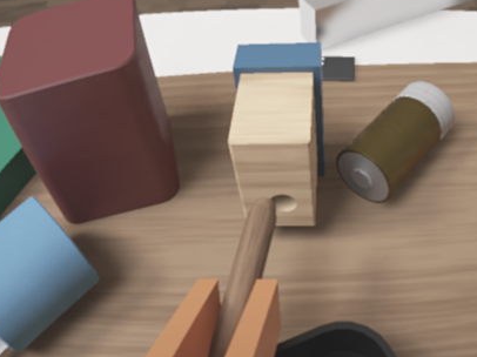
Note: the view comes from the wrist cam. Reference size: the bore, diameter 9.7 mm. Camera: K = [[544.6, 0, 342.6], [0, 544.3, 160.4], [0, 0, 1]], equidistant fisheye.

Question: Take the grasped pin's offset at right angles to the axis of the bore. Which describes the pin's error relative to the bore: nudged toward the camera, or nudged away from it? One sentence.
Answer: It's nudged toward the camera.
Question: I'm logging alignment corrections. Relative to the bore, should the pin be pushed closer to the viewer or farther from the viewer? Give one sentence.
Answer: It should be pushed farther from the viewer.
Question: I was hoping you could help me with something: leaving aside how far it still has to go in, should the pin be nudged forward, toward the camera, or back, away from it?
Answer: back
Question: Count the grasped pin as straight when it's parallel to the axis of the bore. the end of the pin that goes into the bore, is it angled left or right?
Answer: right
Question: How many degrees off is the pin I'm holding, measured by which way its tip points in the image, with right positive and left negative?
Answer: 8.3°
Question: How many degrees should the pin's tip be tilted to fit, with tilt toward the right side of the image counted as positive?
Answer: -8.3°
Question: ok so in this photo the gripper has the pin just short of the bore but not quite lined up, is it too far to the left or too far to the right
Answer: too far to the left
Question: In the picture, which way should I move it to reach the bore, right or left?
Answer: right
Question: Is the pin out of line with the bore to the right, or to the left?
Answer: left
